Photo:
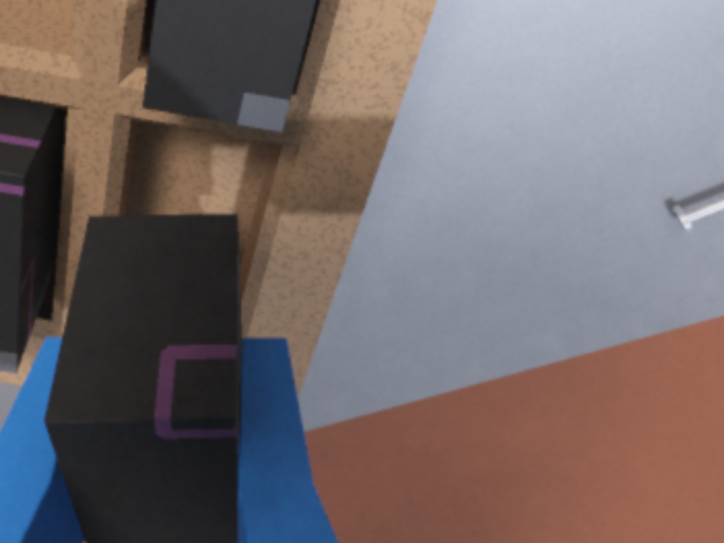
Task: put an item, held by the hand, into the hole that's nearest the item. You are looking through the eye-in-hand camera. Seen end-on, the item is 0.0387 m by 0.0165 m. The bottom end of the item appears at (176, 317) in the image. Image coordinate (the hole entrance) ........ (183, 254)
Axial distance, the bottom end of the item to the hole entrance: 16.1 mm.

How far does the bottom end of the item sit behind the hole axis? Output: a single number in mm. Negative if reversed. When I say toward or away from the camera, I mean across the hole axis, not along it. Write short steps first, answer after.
Leading end at (176, 317), hole at (183, 254)
Gap along the axis ≈ 16.1 mm
Pushed straight in, it lands at (189, 226)
Its miss has a component of 28.8 px toward the viewer
Scale that way ≈ 4.96 px/mm
Offset = 28.8 / 4.96 = 5.8 mm
Answer: -5.8
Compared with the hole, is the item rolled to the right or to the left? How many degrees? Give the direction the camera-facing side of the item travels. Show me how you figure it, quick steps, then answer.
Across its leading end, its midline runs from (110, 318) to (241, 315)
Matched to the hole, that would run from (110, 310) to (240, 323)
So it's rolled about 11° to the left
Answer: 11° left
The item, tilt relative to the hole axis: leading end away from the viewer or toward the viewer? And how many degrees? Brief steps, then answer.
If it were straight, the item would be seen about 51° from end-on
It's seen about 56° from end-on
Its tail end leans 56 - 51 = 5° away from the viewer, so its leading end points toward the viewer
Answer: 5° toward
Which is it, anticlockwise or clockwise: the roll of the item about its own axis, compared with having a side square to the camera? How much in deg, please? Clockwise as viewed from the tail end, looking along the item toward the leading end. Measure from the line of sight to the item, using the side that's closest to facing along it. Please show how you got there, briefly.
Across its leading end, its midline runs from (110, 318) to (241, 315)
Square to the camera, that would run from (110, 313) to (241, 320)
So it's rolled about 7° anticlockwise
Answer: 7° anticlockwise
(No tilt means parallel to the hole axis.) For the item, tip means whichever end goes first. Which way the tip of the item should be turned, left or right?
It should be turned to the right.
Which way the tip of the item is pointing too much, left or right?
It points too much to the left.
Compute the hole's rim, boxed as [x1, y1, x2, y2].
[101, 128, 282, 357]
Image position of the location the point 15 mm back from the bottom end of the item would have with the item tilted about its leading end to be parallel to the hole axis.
(159, 429)
